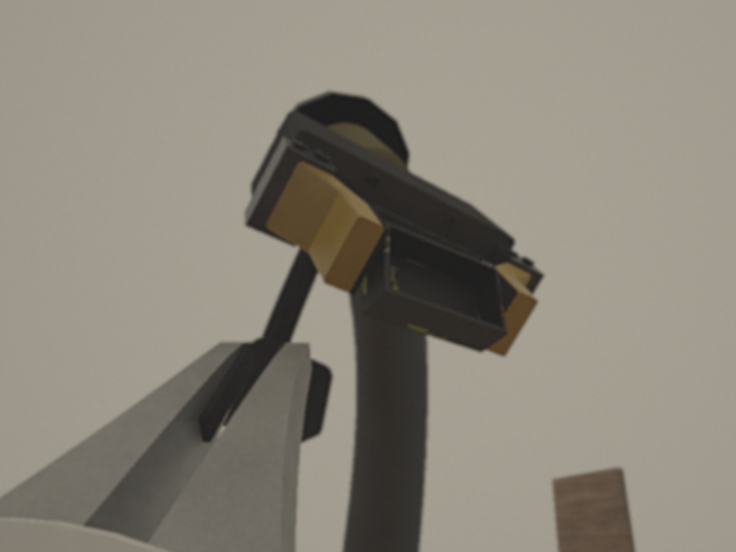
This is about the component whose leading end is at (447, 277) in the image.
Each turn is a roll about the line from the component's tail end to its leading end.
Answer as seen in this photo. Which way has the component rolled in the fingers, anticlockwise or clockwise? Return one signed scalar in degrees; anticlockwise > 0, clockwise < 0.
5

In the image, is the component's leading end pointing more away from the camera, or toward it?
toward

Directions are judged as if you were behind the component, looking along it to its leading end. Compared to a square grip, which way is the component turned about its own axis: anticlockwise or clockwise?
clockwise
